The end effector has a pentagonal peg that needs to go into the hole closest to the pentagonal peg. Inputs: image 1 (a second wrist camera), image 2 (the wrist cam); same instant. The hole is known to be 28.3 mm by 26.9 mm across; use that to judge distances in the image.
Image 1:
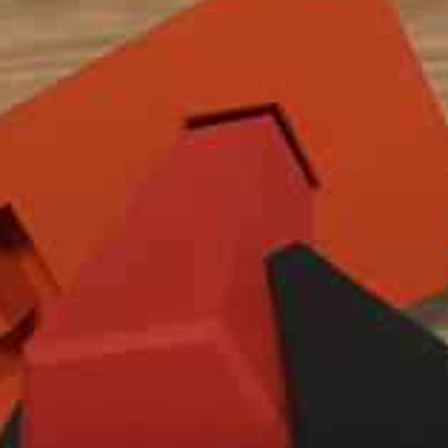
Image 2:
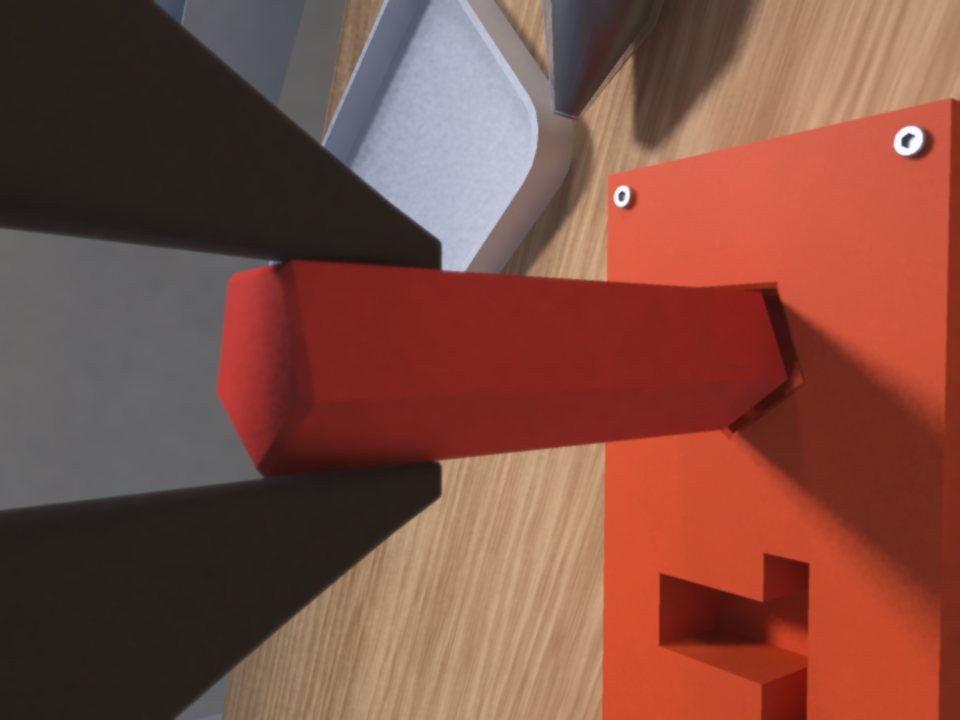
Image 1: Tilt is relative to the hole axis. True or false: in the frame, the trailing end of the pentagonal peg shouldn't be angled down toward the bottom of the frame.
True
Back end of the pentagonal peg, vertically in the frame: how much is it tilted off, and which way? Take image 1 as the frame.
2°, down
